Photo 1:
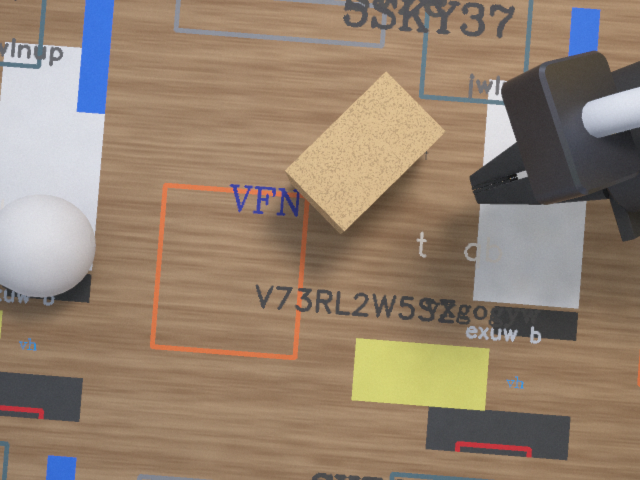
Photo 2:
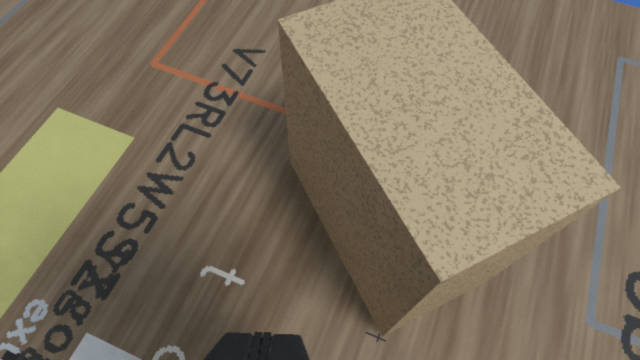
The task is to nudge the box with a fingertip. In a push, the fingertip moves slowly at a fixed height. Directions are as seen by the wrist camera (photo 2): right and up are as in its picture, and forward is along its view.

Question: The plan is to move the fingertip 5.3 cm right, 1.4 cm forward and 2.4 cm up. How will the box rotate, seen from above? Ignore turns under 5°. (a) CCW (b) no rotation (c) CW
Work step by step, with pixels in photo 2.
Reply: The push goes from [263, 351] to [498, 224].
In photo 2, it goes mostly right.
The center of mass is at [401, 170]. Projected to the push's height, it's at [414, 139].
The push's line passes below the center of mass.
Pushing right, below the center of mass, turns it counterclockwise.
Answer: a
